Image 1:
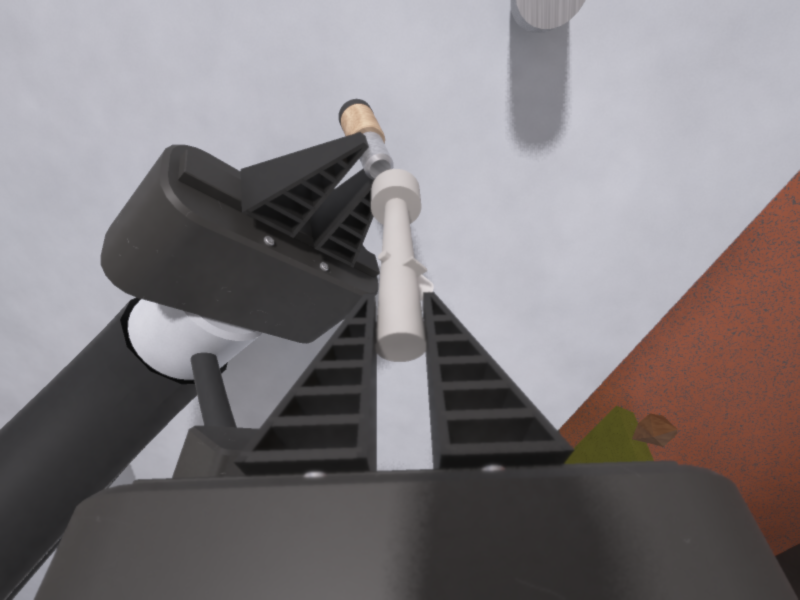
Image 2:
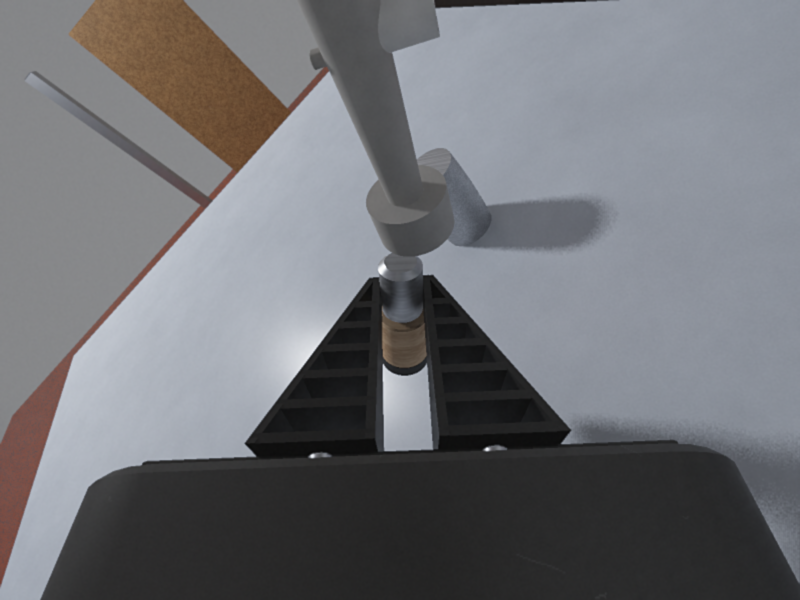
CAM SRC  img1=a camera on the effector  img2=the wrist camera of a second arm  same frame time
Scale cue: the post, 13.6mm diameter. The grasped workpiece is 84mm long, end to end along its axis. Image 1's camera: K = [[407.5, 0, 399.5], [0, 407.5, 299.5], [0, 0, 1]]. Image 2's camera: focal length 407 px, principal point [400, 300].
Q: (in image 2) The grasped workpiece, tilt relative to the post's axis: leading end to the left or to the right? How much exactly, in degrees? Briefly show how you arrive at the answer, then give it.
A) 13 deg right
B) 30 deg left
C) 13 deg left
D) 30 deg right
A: Leading end at [416, 227]
50 mm back along its center line: [353, 38]
If it were straight, that would be at [414, 12]
The difference has a component of 61.5 px to the left
At about 5.38 px/mm, that's 61.5 / 5.38 = 11.4 mm
Its rear end leans asin(11.4 / 50) = 13° that way, so its leading end points to the right
So: A

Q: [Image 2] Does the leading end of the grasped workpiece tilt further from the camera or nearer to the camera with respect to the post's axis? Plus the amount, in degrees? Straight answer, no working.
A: 9 deg further

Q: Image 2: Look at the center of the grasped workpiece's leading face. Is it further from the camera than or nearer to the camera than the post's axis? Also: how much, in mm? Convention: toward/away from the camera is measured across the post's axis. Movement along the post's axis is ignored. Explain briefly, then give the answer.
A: Image 2: leading end at [416, 227], post at [400, 261]
Image 1: leading end at [395, 190], post at [380, 169]
Let g be the gap along the axis, d the offset away from image 2's camera, and s the offset to the right in image 2
s ≈ 5.0 mm
In image 2 it looks 9.2 mm out along the axis: 0.76 g + 0.65 d - 0.02 s = 9.2
In image 1 it looks 2.3 mm across the axis (right is positive): 0.93 d + 0.36 s = 2.3
Solving: g = 11.8 mm, d = 0.5 mm
So: 0.5 mm further

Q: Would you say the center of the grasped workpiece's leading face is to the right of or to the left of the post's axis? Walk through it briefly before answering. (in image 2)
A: Leading end at [416, 227], post at [400, 261]
Gap along the axis ≈ 11.8 mm
Pushed straight on, it lands at [417, 259]
Its miss has a component of 16.8 px to the right
Scale that way ≈ 3.34 px/mm
Offset = 16.8 / 3.34 = 5.0 mm
So: Right
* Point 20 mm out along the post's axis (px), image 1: [392, 196]
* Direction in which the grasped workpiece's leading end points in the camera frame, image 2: [0.26, 0.54, 0.80]
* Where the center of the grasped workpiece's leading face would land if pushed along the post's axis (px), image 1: [388, 174]

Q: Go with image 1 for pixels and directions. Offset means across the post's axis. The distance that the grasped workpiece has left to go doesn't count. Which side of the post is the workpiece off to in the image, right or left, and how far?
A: Right, 2.3 mm
